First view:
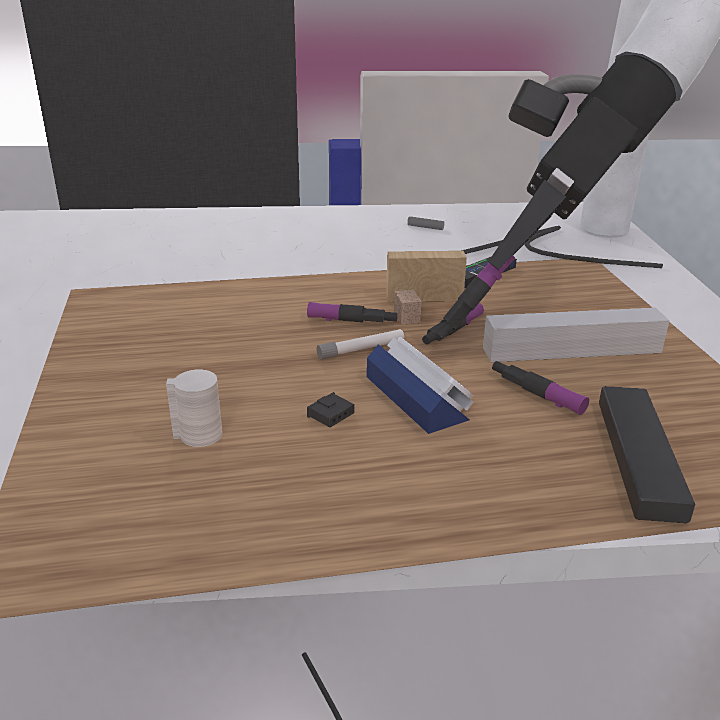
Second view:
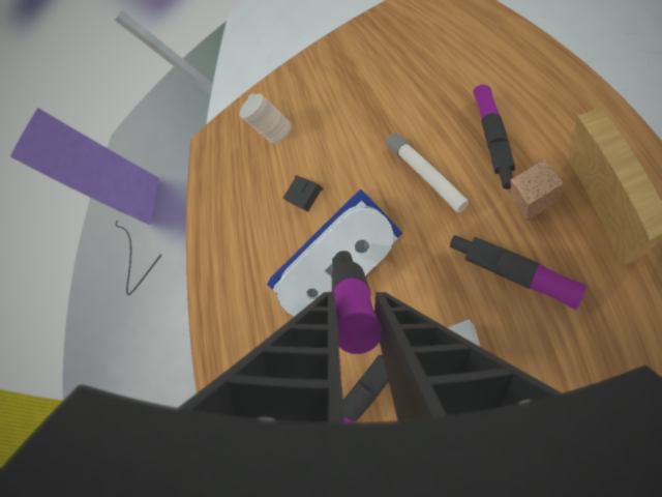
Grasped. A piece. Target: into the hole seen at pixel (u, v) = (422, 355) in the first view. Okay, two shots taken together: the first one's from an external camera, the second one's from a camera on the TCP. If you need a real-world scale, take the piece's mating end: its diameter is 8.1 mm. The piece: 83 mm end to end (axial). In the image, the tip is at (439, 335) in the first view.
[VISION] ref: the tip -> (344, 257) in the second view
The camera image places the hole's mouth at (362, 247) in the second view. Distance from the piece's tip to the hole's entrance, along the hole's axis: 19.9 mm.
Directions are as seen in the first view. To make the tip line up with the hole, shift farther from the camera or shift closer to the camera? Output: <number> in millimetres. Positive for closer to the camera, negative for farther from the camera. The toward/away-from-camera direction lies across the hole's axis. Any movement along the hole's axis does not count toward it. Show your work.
The first view: tip at (439, 335), hole at (422, 355)
The second view: tip at (344, 257), hole at (362, 247)
Let g be the gap along the axis, d the offset away from the first view's camera, and s the offset to the right in the first view
s ≈ 0.6 mm
In the first view it looks 20.1 mm out along the axis: 1.0 g - 0.02 d = 20.1
In the second view it looks -11.1 mm across the axis (right is positive): 0.92 d - 0.4 s = -11.1
Solving: g = 19.9 mm, d = -11.8 mm
So: -11.8
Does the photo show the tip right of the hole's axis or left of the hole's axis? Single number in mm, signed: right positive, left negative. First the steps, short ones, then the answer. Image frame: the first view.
Tip at (439, 335), hole at (422, 355)
Gap along the axis ≈ 19.9 mm
Pushed straight in, it lands at (423, 355)
Its miss has a component of 0.7 px right
Scale that way ≈ 1.27 px/mm
Offset = 0.7 / 1.27 = 0.6 mm
So: 0.6
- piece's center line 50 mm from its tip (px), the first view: (480, 285)
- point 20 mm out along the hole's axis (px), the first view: (438, 335)
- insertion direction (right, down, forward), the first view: [-0.63, 0.77, 0.04]
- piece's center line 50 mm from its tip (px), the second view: (350, 292)
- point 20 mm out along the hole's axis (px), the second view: (366, 256)
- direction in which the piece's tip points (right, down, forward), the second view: [0.01, -0.22, 0.97]
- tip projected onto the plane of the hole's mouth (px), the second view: (342, 248)
